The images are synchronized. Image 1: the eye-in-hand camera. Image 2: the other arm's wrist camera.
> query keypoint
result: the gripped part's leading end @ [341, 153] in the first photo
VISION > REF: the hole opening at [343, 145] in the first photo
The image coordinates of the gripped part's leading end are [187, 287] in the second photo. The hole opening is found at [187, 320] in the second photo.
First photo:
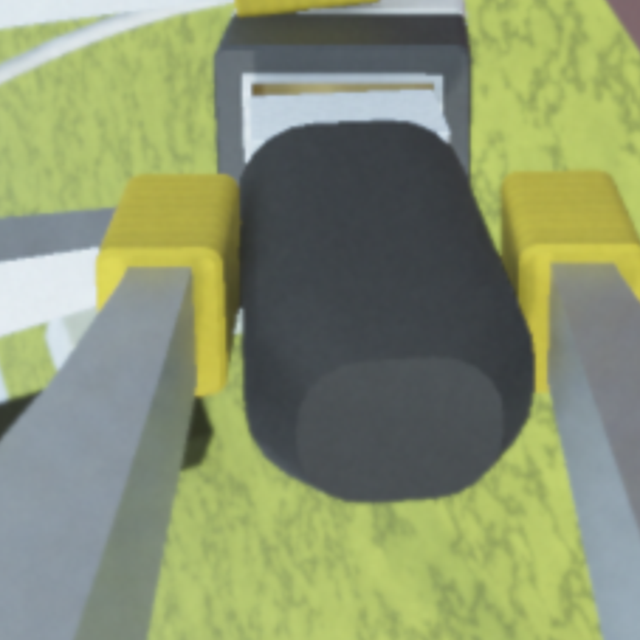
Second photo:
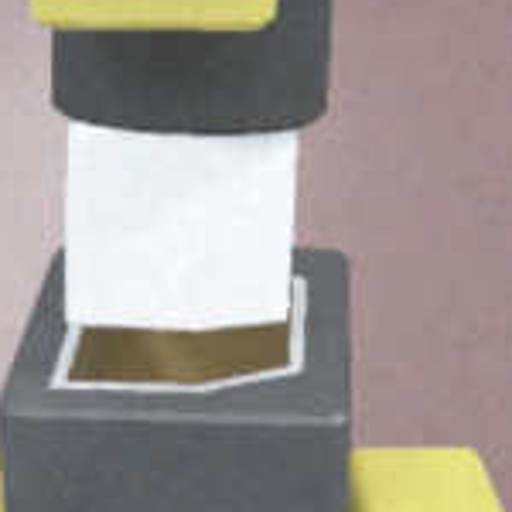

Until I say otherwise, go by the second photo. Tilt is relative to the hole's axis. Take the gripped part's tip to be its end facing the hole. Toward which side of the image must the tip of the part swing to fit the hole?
Right
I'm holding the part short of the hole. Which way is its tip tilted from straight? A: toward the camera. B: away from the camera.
A
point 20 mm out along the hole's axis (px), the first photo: [332, 224]
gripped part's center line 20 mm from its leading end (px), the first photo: [360, 239]
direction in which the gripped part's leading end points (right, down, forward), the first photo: [-0.09, -0.29, 0.95]
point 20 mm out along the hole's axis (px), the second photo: [184, 22]
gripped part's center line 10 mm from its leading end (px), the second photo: [191, 136]
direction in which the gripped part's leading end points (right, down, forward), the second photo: [-0.03, 0.96, 0.29]
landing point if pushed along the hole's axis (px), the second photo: [187, 320]
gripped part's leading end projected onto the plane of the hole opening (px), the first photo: [343, 145]
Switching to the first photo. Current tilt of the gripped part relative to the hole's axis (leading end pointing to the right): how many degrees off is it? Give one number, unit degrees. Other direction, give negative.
-7
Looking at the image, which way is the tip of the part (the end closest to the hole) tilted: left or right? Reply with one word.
left
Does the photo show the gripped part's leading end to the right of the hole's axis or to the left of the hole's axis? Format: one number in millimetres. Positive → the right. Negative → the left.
0.0
